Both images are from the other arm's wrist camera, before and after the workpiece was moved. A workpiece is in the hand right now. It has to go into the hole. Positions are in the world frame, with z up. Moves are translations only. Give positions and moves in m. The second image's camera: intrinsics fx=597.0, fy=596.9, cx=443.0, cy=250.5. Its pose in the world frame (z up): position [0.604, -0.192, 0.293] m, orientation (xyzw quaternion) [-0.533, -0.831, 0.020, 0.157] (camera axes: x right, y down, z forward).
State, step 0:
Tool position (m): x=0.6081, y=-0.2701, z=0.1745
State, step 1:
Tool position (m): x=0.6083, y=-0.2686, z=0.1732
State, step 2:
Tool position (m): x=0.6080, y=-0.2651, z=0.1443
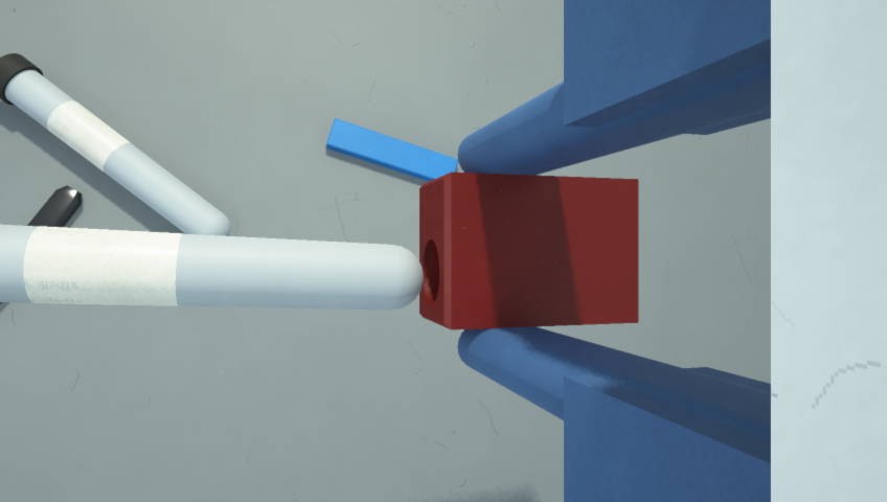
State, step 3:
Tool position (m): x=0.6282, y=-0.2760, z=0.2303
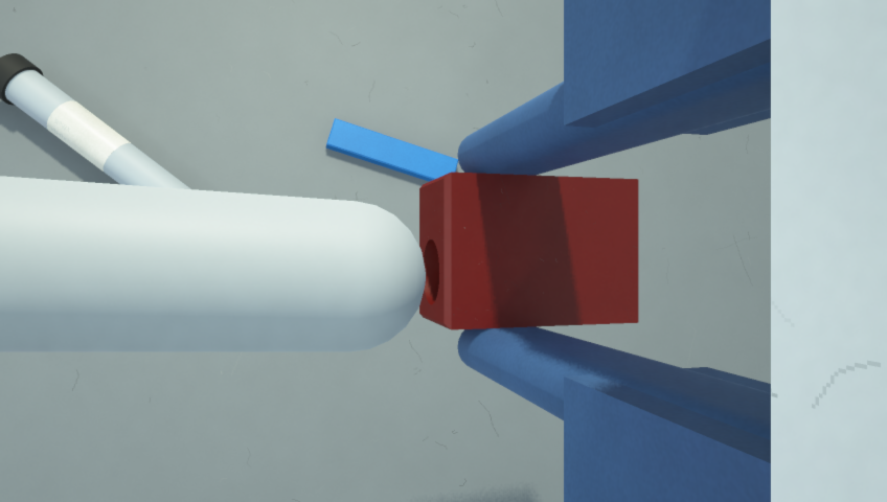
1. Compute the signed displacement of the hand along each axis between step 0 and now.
x=0.0201, y=-0.0059, z=0.0558
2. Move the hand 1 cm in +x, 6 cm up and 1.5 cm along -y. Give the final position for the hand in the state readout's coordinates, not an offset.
x=0.6382, y=-0.2910, z=0.2903
